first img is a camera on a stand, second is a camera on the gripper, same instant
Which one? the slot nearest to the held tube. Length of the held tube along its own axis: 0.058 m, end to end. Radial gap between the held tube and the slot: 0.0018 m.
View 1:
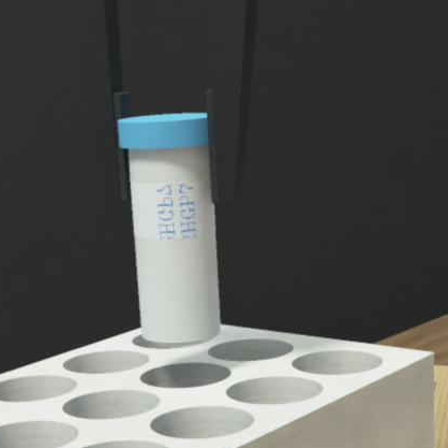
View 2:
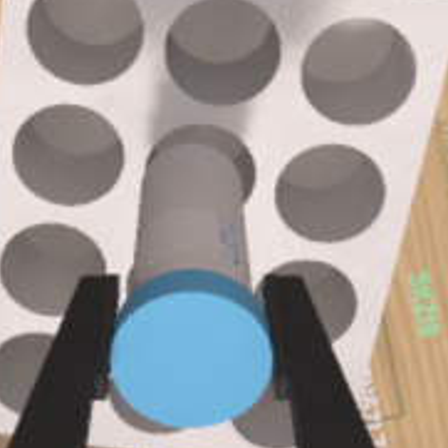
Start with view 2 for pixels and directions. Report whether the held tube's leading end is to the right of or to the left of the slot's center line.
Left
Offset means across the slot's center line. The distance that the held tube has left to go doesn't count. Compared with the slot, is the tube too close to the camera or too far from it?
Too close
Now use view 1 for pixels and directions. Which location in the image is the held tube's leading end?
(181,336)
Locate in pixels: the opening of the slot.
(185,375)
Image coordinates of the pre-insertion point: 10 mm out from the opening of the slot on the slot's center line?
(183,339)
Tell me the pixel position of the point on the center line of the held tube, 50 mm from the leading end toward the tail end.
(169,149)
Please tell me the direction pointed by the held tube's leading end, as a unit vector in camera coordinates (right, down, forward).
[0.06, 0.95, 0.30]
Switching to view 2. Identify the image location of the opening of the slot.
(200,175)
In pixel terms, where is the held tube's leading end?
(191,186)
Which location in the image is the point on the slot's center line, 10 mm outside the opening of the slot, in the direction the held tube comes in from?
(200,197)
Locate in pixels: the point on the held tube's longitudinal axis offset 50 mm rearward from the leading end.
(191,331)
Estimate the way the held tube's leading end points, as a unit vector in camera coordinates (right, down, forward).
[0.00, -0.33, 0.94]
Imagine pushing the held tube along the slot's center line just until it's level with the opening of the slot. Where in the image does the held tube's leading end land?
(191,165)
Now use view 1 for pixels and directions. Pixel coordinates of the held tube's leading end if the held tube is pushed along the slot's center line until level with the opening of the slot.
(183,372)
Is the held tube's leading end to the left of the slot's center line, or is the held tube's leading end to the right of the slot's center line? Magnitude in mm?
0 mm
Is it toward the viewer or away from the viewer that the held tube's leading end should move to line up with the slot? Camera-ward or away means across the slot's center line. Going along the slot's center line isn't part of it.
Toward
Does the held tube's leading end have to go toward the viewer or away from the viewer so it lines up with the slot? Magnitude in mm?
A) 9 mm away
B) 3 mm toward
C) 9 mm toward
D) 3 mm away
B
